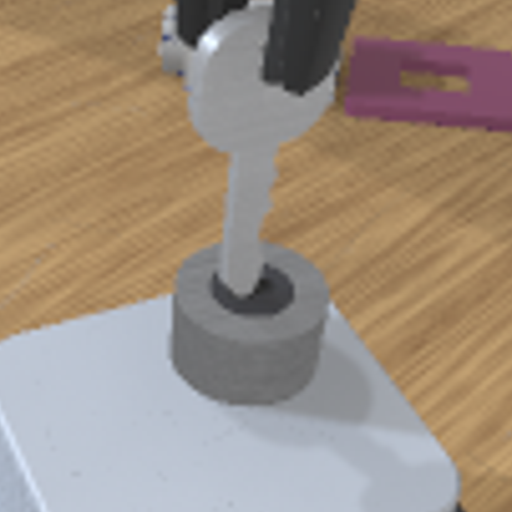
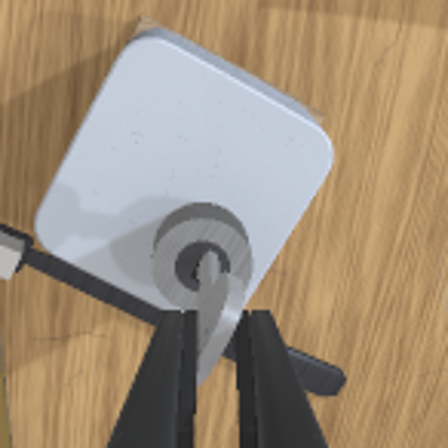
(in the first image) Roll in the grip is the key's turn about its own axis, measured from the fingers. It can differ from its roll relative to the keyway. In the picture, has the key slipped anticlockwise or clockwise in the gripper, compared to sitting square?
clockwise

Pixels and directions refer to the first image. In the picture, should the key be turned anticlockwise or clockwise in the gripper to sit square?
anticlockwise

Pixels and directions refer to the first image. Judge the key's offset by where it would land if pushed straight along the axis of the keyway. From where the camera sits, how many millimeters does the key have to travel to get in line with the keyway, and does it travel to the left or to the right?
1.6 mm, to the right
